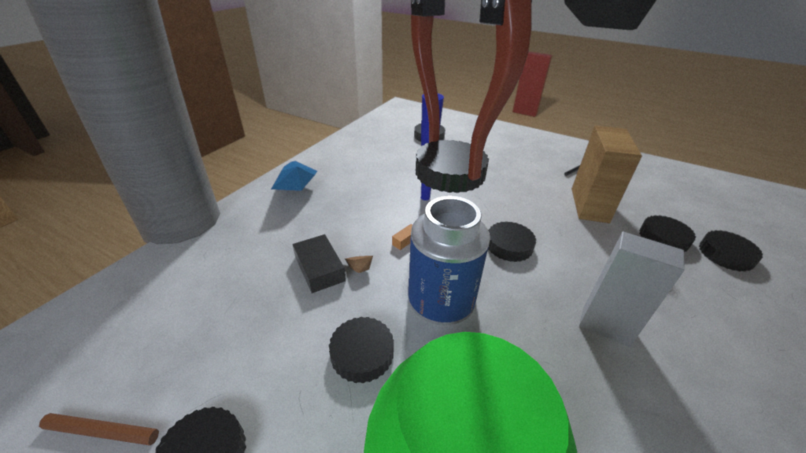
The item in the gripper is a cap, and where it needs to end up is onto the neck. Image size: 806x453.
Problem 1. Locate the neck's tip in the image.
[453, 211]

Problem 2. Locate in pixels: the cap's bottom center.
[450, 173]

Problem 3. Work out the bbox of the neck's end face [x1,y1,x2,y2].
[426, 196, 480, 228]

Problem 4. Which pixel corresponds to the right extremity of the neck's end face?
[480, 215]

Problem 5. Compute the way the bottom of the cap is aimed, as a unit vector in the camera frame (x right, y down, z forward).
[-0.02, 0.78, 0.63]

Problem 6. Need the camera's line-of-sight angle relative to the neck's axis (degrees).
54

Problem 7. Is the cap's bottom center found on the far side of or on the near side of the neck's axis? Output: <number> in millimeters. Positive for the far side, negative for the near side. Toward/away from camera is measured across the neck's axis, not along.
3.8

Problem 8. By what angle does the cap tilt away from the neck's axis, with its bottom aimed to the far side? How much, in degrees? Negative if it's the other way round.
0
